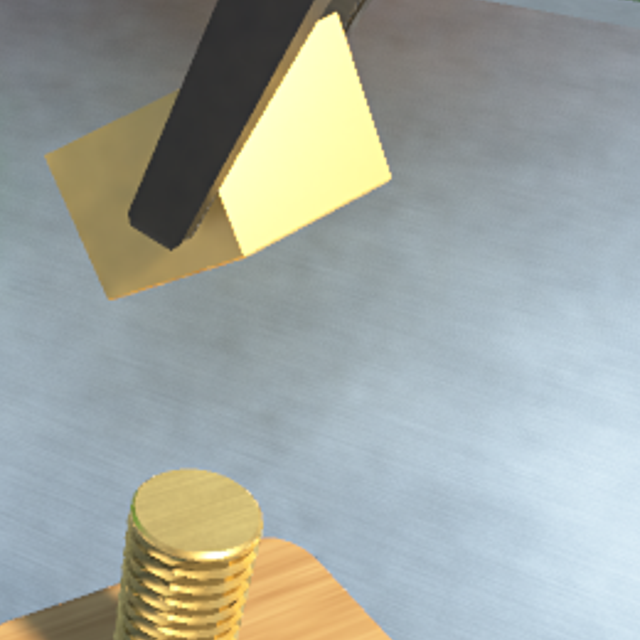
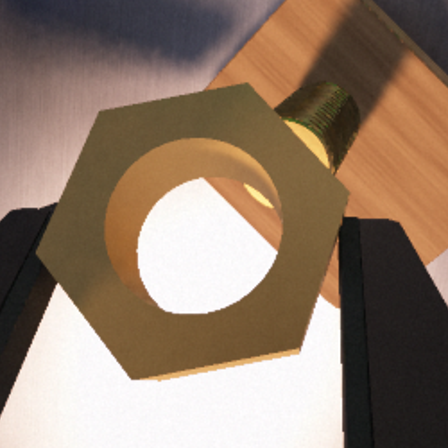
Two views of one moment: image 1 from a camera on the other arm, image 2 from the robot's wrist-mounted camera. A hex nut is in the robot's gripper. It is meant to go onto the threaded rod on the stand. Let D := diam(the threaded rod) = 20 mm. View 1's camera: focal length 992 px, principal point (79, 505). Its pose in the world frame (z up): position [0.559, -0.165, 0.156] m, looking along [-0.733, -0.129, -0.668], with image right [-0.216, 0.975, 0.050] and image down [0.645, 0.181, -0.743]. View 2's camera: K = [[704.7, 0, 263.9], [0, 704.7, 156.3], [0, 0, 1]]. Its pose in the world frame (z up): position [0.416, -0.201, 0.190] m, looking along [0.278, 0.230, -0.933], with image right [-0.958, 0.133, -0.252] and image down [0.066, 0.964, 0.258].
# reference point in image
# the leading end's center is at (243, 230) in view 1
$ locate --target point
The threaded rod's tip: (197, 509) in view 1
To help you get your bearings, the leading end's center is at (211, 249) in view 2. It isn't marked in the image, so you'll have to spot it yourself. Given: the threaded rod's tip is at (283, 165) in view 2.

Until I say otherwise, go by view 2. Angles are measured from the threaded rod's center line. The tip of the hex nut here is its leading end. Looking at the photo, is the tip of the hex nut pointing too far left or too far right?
It's pointing too far left.

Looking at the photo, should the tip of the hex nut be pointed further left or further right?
It should be pointed further right.

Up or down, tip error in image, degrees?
Down 33°

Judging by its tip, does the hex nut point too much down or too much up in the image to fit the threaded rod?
down

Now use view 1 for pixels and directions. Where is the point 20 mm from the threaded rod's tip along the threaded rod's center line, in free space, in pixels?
(216, 396)

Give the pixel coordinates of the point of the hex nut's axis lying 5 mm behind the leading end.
(227, 189)

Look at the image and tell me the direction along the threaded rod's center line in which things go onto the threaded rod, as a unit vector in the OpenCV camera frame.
[-0.05, 0.74, 0.67]

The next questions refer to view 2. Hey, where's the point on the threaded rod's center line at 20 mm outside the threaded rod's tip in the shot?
(256, 197)

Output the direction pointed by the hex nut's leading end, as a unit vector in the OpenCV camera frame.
[0.05, 0.30, 0.95]

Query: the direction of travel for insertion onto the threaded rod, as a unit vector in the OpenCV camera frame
[0.25, -0.26, 0.93]

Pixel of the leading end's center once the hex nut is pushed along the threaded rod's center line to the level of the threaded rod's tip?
(283, 164)

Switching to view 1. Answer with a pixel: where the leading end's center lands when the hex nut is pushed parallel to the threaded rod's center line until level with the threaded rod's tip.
(195, 508)
